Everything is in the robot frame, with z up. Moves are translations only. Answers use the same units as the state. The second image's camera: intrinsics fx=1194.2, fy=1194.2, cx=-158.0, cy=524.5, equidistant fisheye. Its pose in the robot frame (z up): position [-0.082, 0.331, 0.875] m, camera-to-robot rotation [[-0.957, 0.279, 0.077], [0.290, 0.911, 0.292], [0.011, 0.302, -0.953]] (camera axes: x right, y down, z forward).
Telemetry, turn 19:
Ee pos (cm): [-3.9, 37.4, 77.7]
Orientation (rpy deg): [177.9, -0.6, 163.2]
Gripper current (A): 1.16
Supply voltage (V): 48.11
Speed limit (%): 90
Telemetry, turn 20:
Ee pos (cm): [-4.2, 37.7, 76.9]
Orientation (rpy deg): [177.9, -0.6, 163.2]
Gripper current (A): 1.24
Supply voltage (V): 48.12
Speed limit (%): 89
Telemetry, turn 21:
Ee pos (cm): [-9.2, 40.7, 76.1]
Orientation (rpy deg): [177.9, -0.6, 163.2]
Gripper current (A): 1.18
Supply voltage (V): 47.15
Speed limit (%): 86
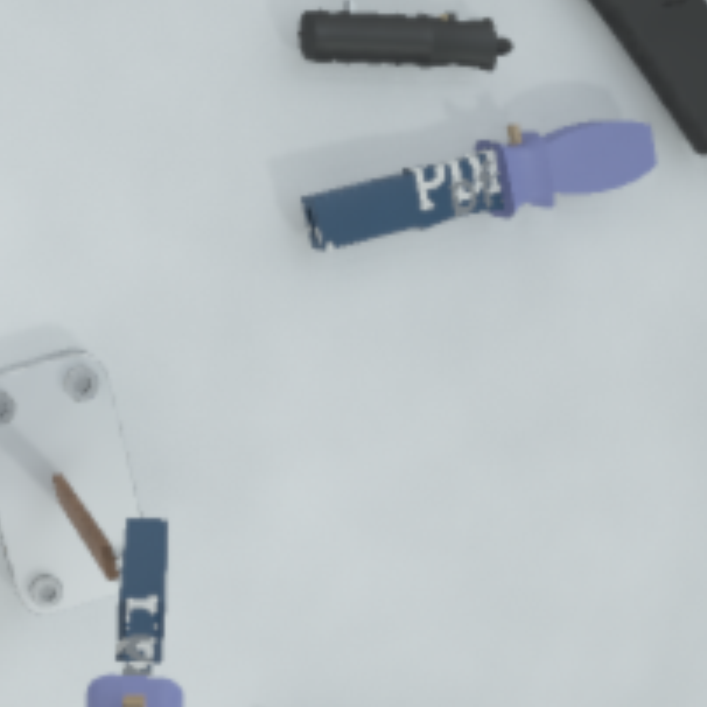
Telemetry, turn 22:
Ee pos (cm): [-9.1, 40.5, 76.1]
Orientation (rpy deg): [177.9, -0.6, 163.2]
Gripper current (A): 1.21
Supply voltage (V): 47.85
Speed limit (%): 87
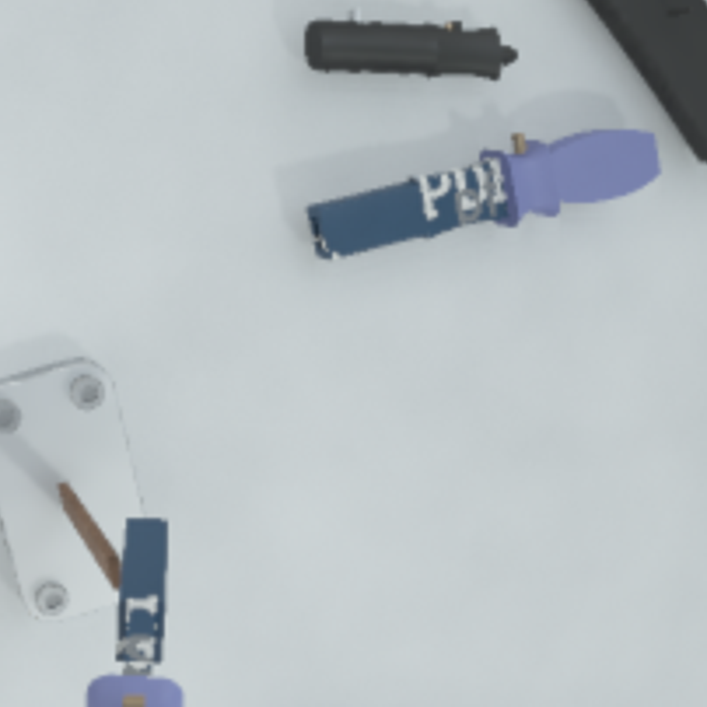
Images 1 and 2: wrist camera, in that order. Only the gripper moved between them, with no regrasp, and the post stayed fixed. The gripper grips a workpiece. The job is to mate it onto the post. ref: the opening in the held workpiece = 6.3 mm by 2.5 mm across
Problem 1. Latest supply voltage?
47.85 V

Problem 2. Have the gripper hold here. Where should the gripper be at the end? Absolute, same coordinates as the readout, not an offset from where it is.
[-9.1, 40.5, 76.1]
